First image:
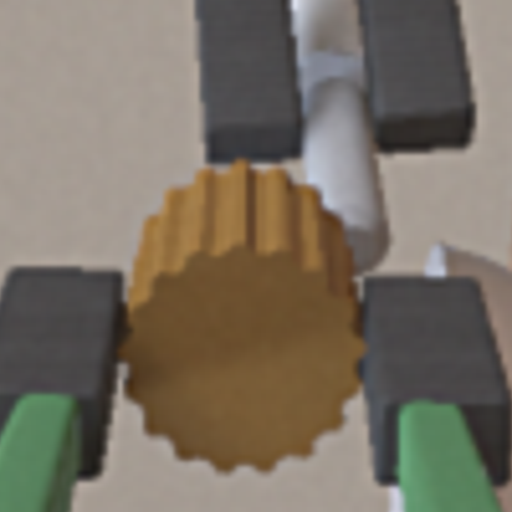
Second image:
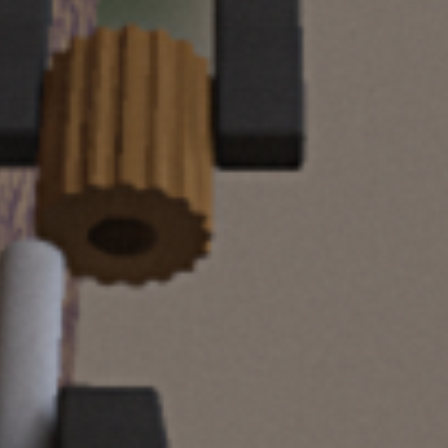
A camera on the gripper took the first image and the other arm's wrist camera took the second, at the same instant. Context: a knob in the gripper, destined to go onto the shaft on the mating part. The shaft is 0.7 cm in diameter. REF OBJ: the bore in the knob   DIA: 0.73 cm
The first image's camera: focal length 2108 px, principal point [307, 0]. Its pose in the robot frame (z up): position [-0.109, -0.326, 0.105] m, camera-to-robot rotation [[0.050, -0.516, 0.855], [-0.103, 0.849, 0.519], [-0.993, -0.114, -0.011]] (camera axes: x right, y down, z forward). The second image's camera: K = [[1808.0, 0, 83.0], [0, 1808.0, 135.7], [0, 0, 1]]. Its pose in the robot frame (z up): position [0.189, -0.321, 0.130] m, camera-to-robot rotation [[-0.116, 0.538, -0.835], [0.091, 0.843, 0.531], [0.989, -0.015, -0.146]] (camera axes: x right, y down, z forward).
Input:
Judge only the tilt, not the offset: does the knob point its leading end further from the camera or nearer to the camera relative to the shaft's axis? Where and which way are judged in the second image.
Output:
further
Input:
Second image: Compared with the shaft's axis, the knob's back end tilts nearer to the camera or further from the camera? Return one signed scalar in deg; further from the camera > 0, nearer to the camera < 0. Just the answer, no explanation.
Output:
-5
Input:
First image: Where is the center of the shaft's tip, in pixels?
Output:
[352, 247]
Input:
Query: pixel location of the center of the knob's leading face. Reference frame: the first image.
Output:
[244, 265]
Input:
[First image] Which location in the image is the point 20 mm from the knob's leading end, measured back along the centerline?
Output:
[242, 353]
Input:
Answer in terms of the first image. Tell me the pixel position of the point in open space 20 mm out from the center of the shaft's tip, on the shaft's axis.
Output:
[365, 353]
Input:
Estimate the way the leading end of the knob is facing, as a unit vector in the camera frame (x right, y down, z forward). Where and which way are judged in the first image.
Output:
[-0.02, -0.22, 0.98]
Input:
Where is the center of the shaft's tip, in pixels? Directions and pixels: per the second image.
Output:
[31, 251]
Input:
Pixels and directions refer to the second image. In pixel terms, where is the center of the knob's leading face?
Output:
[122, 237]
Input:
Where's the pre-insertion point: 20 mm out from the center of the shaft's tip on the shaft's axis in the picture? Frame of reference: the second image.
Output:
[41, 113]
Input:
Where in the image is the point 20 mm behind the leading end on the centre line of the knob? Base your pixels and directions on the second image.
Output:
[128, 91]
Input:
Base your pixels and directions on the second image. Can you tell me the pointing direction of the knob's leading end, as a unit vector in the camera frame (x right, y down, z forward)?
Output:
[-0.05, 0.78, -0.62]
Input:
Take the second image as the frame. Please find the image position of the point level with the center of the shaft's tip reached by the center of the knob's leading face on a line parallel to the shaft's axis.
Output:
[122, 256]
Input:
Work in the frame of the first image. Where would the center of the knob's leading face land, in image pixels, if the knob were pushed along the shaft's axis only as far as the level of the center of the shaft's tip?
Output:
[244, 253]
